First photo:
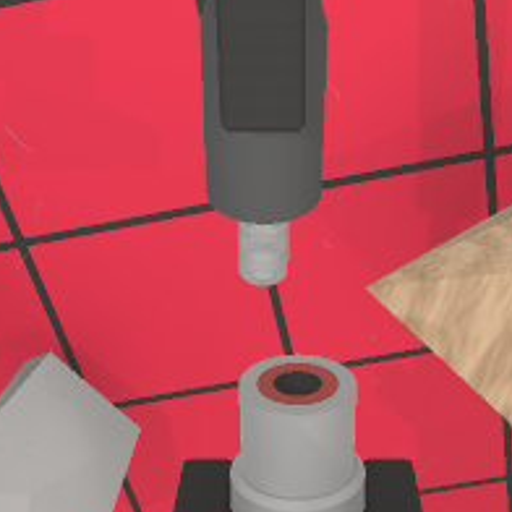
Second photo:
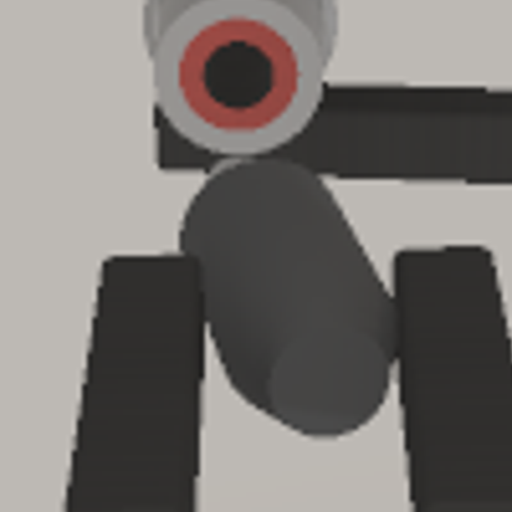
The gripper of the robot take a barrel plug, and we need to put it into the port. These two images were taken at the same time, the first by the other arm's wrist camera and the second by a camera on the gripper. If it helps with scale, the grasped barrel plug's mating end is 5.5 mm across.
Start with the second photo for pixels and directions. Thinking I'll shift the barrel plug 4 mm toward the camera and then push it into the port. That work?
Not yet. Swing the barrel plug's tail end 10° left and 2° away from the camera, pivoting on its tip. Then make that move, and push it straight in.
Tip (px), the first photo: [263, 276]
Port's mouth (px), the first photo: [297, 383]
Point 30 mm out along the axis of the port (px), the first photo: [297, 138]
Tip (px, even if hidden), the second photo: [236, 184]
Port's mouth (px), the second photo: [238, 75]
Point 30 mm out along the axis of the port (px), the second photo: [233, 220]
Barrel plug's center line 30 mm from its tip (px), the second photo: [311, 343]
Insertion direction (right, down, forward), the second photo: [0.00, -0.46, 0.89]
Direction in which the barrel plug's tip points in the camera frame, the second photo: [-0.18, -0.42, 0.89]
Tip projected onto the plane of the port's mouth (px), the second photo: [238, 119]
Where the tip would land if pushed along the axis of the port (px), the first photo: [265, 383]
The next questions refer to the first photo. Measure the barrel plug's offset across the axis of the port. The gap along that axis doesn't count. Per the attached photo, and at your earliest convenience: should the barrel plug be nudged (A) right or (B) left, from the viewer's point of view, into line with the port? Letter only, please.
A
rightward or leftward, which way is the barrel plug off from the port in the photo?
leftward
